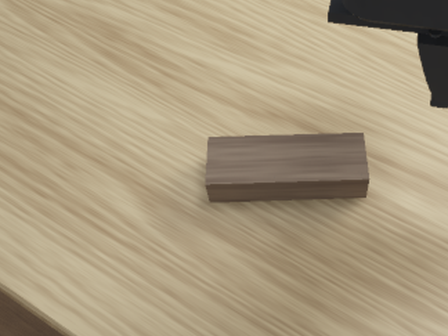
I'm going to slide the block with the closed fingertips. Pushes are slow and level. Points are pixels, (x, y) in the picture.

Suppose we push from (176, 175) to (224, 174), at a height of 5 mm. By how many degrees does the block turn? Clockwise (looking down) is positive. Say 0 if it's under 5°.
0
